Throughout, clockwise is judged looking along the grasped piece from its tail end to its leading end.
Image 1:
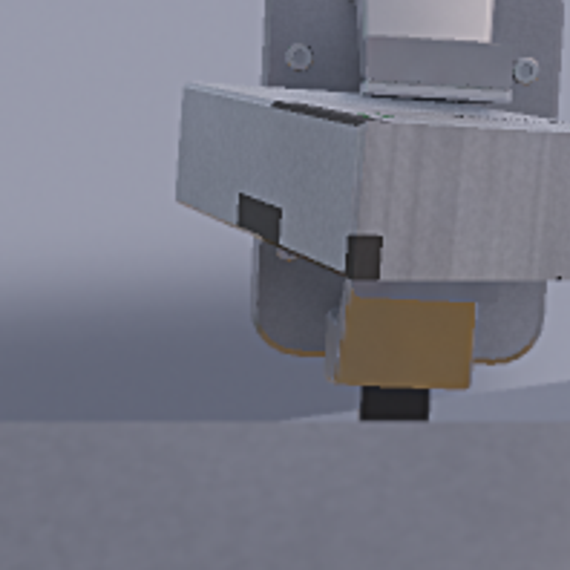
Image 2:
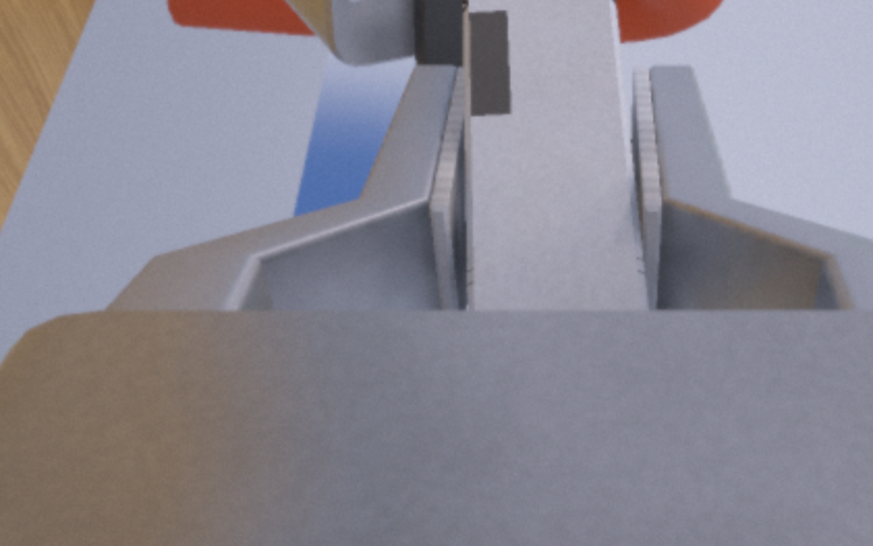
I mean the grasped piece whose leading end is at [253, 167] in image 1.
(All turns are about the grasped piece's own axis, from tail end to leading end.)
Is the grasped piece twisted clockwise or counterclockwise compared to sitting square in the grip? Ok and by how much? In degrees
Counterclockwise, 4°
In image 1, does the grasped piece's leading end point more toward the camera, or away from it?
Toward
